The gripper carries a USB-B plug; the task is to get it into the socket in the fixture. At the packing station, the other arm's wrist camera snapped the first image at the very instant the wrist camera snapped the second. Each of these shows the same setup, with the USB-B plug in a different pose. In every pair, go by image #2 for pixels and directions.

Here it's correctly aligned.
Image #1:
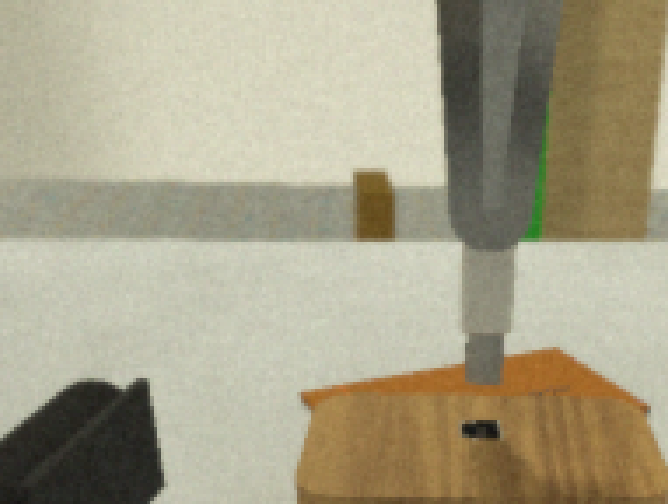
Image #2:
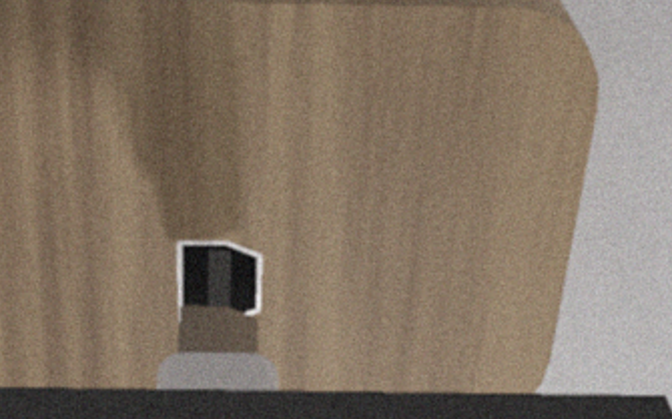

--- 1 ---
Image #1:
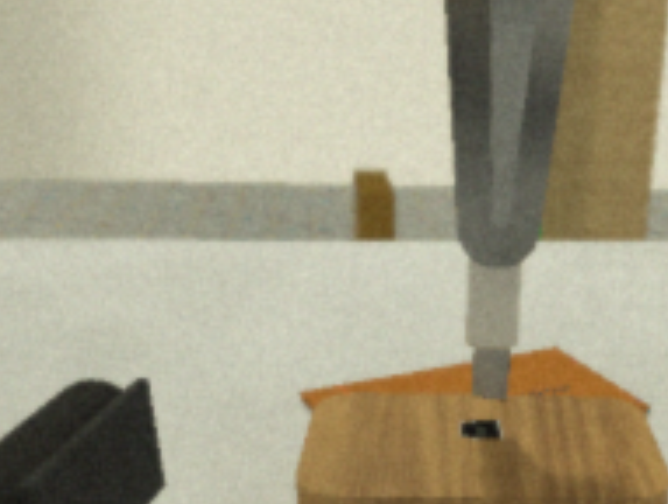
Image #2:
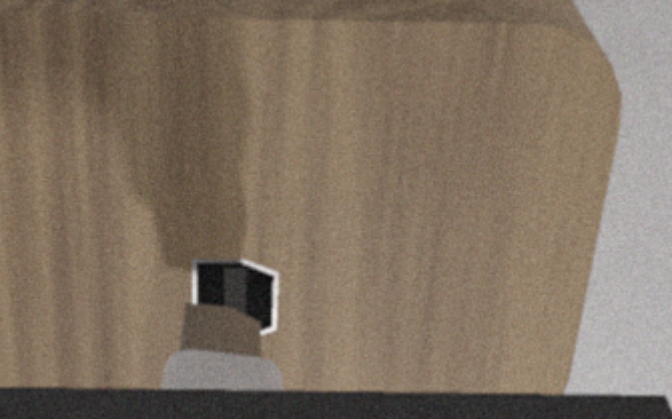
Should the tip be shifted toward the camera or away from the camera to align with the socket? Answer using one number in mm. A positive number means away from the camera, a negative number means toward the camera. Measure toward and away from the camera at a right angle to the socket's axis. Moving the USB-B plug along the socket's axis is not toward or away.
+0.5
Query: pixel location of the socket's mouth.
(235, 300)

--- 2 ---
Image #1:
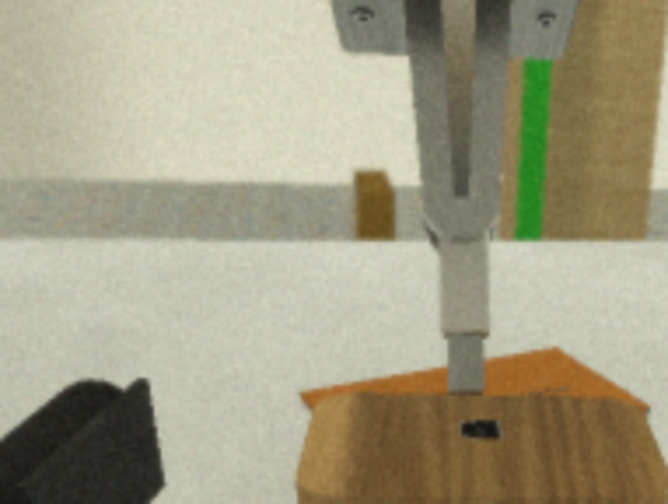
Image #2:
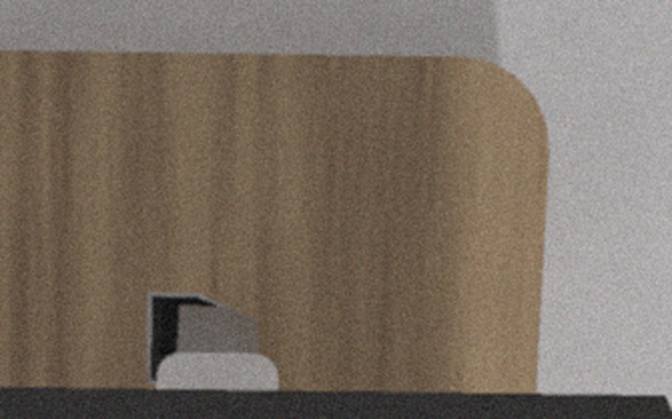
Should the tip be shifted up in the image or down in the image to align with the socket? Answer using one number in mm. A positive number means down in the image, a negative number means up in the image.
-0.2
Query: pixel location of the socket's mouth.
(189, 339)

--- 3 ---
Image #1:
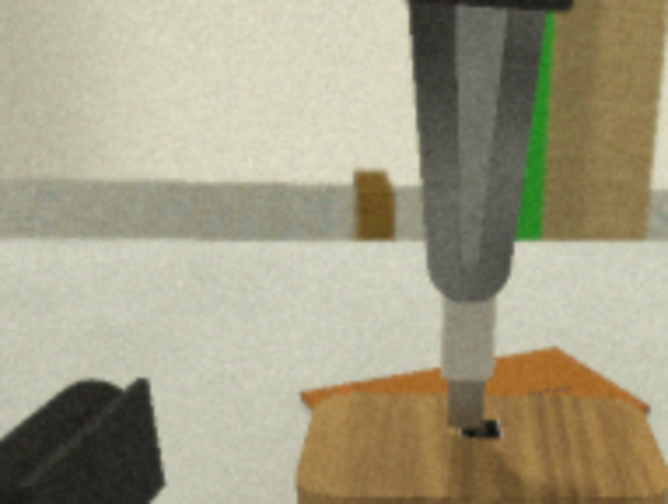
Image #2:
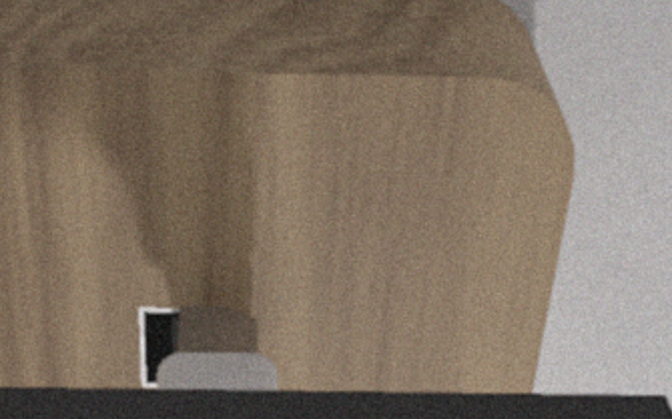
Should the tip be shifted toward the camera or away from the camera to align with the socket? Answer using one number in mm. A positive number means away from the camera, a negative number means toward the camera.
+3.2
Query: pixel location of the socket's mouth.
(183, 348)

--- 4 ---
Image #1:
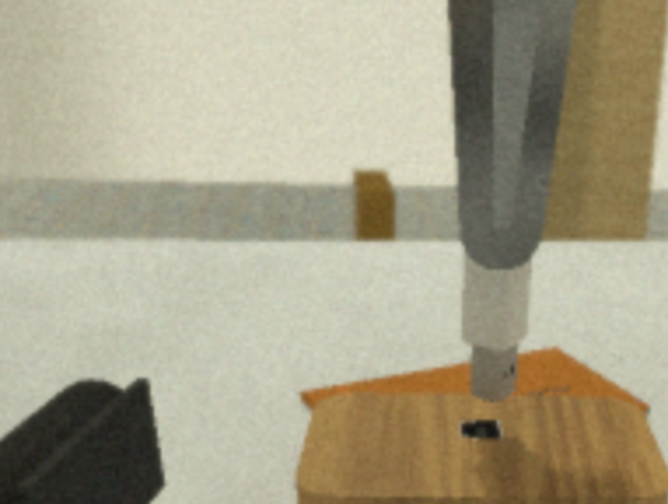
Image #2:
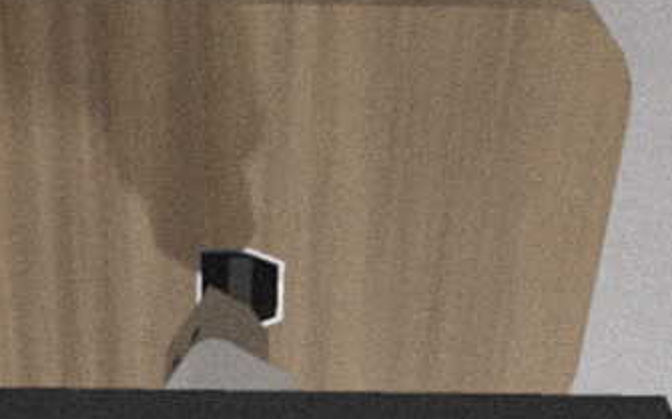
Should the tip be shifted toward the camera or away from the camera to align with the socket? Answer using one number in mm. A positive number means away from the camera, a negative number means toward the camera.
-0.1
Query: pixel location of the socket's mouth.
(239, 290)

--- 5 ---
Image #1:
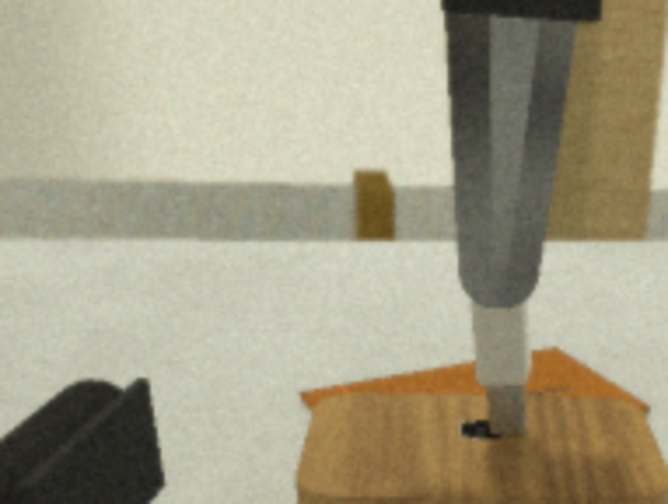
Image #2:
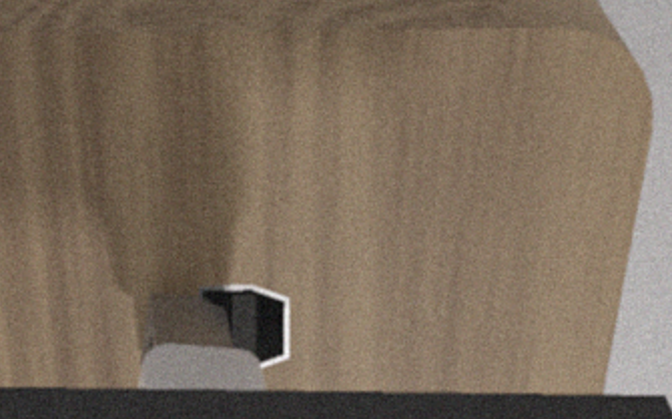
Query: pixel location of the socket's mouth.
(244, 328)
